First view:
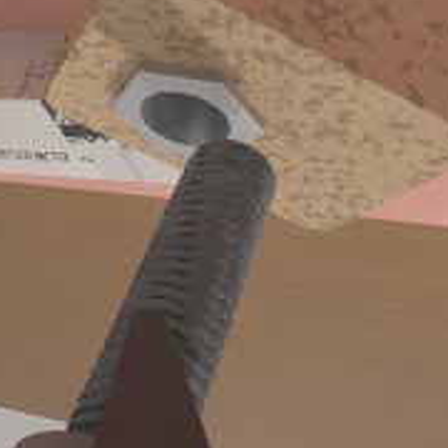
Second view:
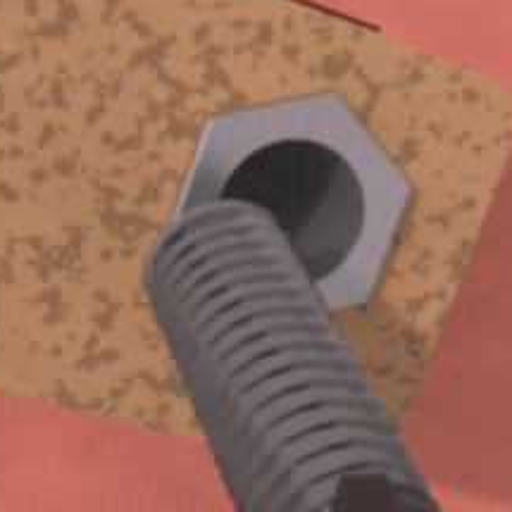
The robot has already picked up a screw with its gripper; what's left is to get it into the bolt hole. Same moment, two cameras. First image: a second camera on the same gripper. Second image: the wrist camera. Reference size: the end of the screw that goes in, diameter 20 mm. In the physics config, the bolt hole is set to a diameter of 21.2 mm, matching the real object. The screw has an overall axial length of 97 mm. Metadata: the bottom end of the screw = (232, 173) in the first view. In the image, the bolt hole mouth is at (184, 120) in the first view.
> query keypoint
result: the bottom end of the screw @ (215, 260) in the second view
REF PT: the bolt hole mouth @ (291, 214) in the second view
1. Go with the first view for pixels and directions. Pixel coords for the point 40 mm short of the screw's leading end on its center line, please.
(179, 308)
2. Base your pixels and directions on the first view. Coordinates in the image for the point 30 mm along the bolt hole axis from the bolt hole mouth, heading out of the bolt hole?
(148, 237)
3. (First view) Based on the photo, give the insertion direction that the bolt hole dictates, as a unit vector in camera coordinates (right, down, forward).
[0.28, -0.86, 0.44]
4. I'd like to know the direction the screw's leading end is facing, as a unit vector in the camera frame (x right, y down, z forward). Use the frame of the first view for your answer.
[0.32, -0.63, 0.71]
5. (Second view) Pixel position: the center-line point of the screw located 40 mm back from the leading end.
(318, 477)
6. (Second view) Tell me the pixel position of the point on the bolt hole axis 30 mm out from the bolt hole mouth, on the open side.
(359, 275)
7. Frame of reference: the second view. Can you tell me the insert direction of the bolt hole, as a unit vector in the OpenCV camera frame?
[-0.30, -0.29, 0.91]
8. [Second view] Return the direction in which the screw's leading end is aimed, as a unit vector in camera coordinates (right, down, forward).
[-0.35, -0.59, 0.73]
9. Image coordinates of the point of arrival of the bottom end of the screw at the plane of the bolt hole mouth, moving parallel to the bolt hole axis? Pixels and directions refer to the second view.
(197, 237)
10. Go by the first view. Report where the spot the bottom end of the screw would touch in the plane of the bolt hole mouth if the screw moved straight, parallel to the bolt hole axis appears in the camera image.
(243, 129)
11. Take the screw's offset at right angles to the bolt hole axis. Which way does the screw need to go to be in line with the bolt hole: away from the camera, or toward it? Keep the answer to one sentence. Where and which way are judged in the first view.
It needs to go away from the camera.
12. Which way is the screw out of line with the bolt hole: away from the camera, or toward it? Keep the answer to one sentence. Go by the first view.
It is out of line toward the camera.
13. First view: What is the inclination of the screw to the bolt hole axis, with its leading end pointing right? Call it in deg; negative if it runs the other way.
+5
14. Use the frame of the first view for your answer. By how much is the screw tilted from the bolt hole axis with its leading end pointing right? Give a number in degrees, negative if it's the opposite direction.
+5
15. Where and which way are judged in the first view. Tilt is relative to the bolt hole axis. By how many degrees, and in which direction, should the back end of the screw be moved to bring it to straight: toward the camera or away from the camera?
20°, away from the camera
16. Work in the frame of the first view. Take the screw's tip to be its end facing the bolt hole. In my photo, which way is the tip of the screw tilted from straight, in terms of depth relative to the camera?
Away from the camera
